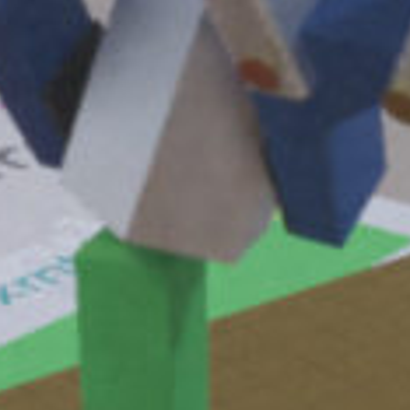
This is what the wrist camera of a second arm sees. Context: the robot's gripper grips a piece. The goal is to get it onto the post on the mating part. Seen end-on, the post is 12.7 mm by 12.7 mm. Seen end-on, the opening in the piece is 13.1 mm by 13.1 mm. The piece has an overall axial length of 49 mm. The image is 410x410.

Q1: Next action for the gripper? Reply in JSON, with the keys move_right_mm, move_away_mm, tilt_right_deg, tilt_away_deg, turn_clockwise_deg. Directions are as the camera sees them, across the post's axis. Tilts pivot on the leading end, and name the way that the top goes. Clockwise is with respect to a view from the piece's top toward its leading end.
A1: {"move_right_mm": -3.1, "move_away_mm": 3.1, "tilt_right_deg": -19, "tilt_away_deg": 5, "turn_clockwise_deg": 0}
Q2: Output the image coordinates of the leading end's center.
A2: (165, 208)
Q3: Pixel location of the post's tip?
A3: (140, 231)
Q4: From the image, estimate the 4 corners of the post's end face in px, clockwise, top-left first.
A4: (82, 241), (117, 211), (197, 221), (165, 252)
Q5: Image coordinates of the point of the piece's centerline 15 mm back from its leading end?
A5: (205, 94)
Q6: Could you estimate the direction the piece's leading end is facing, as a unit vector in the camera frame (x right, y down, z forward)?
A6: [-0.35, 0.83, 0.44]
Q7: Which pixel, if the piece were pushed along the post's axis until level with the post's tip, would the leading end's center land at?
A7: (166, 240)
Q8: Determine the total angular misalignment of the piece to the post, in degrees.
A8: 20
